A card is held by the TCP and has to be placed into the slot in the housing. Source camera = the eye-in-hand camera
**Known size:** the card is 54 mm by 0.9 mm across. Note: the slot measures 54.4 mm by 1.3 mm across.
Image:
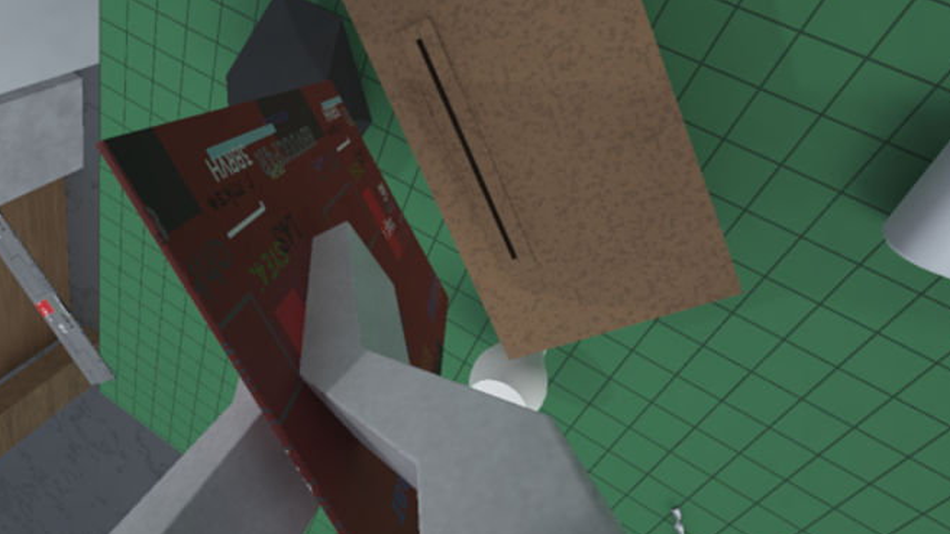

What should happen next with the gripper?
Swing the card's rear end 5° away from the camera, pivoting on its leading end. Turn it 4° clockwise, as seen from its rear end. Shift the card 12.6 mm right and 11.7 mm toward the camera. Then guide it straight in.
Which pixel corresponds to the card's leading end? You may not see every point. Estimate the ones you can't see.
(389, 192)
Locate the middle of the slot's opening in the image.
(468, 154)
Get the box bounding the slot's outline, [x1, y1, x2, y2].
[417, 42, 516, 256]
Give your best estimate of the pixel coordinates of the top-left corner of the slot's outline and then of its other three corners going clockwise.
(417, 45), (423, 42), (516, 254), (510, 256)
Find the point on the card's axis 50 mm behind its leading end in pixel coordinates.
(345, 272)
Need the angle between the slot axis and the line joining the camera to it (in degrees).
14°
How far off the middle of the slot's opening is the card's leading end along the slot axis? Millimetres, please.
Can't tell exactly from nearly end-on: probably 1 to 16 mm. A side view would help.
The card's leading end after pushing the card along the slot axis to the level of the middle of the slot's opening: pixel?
(397, 179)
